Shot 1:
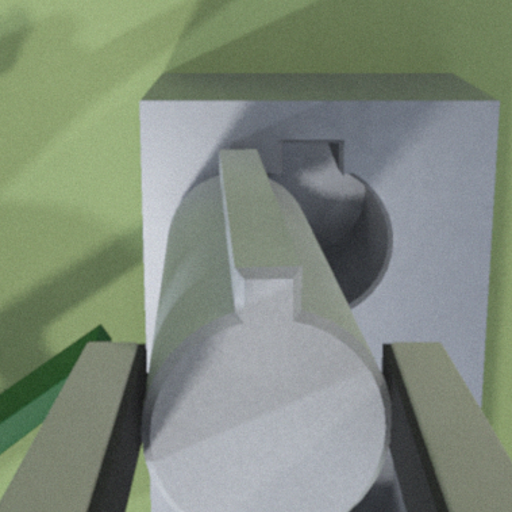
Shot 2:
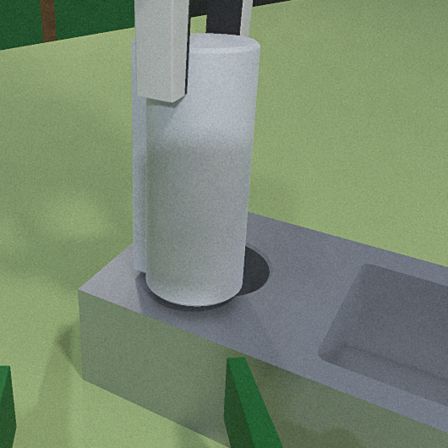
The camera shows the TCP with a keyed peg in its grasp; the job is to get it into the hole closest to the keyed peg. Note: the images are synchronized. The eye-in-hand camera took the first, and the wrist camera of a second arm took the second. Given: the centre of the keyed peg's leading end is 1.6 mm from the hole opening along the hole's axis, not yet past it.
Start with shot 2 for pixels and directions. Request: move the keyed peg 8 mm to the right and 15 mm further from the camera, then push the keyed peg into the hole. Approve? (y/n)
No. Swing the keyed peg's back end 5 degrees nearer to the camera, pivoting on its tip. Then make that move, and guide it straight in.
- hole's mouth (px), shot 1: (309, 242)
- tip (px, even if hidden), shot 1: (238, 239)
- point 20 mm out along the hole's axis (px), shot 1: (316, 278)
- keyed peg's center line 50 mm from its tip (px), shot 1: (253, 332)
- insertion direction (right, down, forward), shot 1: [0.00, -0.18, 0.98]
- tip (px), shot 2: (193, 282)
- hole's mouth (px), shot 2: (217, 264)
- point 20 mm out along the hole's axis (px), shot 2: (222, 215)
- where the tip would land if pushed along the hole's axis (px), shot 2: (193, 286)
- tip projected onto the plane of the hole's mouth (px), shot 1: (238, 237)

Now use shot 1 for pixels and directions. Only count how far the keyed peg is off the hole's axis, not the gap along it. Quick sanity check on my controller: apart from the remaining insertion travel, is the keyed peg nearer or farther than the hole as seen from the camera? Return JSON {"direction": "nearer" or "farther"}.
{"direction": "nearer"}

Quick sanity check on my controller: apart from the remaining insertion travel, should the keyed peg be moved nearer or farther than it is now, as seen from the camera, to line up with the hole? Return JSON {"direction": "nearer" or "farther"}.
{"direction": "farther"}

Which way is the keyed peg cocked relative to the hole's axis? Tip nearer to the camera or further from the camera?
further

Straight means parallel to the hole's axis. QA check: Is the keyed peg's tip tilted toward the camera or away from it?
The tip is tilted 3° away from the camera.
